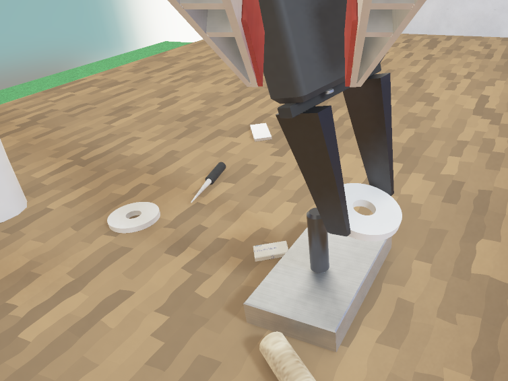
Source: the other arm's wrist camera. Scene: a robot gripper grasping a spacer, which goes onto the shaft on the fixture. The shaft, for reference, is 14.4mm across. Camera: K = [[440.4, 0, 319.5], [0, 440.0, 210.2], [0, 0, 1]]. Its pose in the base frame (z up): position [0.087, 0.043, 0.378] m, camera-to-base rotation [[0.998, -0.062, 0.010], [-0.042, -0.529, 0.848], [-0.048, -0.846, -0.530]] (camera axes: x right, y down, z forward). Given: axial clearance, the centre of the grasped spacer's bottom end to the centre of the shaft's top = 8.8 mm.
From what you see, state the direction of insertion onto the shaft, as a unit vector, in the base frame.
[0.00, 0.00, -1.00]
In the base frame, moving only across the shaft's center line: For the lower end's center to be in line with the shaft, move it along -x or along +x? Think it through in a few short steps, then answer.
Move right ≈ -30.6 mm, along [1.00, -0.06, 0.00]
Move farther from the camera ≈ 18.7 mm, along [0.06, 1.00, 0.00]
x: -30.6 × 1.0 + 18.7 × 0.06 = -29.5 mm
So: -x
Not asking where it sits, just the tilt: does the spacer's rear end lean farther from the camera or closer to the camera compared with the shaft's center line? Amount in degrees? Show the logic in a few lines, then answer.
Lower end at [362, 214]
10 mm back along its center line: [365, 202]
If it were straight, that would be at [362, 200]
The difference has a component of 1.3 px closer to the camera
At about 0.82 px/mm, that's 1.3 / 0.82 = 1.6 mm
Its rear end leans asin(1.6 / 10) = 9° that way, so its lower end points farther from the camera
So: 9° closer
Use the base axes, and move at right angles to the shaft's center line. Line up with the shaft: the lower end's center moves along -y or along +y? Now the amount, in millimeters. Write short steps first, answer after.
Move right ≈ -30.6 mm, along [1.00, -0.06, 0.00]
Move farther from the camera ≈ 18.7 mm, along [0.06, 1.00, 0.00]
y: -30.6 × -0.06 + 18.7 × 1.0 = 20.5 mm
So: 20.5 mm +y
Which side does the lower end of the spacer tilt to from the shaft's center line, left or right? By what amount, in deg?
13° left
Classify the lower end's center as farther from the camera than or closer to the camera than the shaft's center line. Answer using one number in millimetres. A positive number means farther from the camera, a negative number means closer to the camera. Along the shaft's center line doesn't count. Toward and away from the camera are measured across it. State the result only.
-18.7
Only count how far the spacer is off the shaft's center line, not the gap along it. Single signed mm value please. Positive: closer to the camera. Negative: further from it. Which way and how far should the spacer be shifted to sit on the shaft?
-18.7
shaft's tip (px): [316, 211]
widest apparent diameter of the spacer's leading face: 77 px
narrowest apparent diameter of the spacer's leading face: 49 px
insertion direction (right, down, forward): [0.05, 0.85, 0.53]
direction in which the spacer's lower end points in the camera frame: [-0.17, 0.74, 0.65]
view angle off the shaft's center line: 58°
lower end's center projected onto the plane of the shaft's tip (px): [362, 225]
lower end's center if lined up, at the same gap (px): [315, 200]
